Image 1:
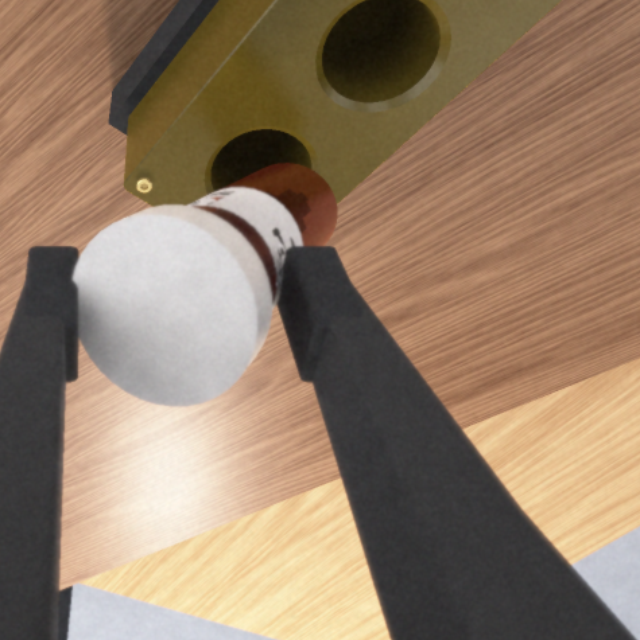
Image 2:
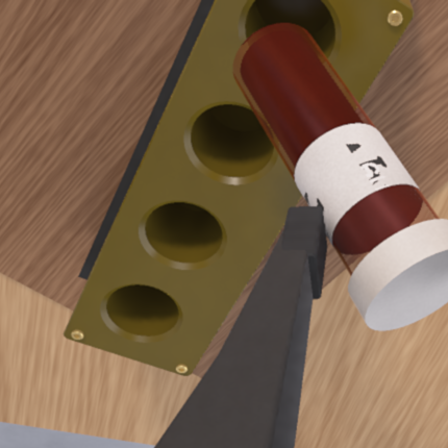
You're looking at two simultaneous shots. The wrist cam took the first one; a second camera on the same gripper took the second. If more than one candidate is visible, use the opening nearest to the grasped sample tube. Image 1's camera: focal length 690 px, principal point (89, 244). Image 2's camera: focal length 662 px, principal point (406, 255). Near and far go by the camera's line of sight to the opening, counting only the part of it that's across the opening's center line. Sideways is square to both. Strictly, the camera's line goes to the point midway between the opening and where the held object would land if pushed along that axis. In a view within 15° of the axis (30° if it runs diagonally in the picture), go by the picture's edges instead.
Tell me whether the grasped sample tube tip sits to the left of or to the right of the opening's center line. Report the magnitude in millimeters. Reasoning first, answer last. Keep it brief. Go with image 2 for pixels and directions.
Tip at (273, 59), opening at (290, 34)
Gap along the axis ≈ 19.7 mm
Pushed straight in, it lands at (277, 38)
Its miss has a component of 12.5 px to the left
Scale that way ≈ 3.07 px/mm
Offset = 12.5 / 3.07 = 4.1 mm
Answer: Left, 4.1 mm
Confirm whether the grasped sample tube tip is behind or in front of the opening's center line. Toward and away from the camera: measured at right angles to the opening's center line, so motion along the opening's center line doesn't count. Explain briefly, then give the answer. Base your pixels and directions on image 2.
Image 2: tip at (273, 59), opening at (290, 34)
Image 1: tip at (286, 211), opening at (261, 176)
Let g be the gap along the axis, d the offset away from image 2's camera, and s the offset to the right in image 2
s ≈ -4.1 mm
In image 2 it looks 8.2 mm out along the axis: 0.32 g + 0.95 d + 0.03 s = 8.2
In image 1 it looks 11.1 mm out along the axis: 0.54 g - 0.7 d - 0.47 s = 11.1
Solving: g = 19.7 mm, d = 2.1 mm
Answer: Behind
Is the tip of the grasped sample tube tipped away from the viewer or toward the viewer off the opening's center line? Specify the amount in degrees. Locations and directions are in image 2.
Toward, 15 degrees
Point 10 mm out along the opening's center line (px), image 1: (265, 194)
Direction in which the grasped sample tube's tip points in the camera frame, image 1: [0.47, -0.22, 0.85]
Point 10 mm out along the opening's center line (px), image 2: (289, 45)
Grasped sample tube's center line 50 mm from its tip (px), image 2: (346, 171)
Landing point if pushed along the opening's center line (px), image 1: (276, 174)
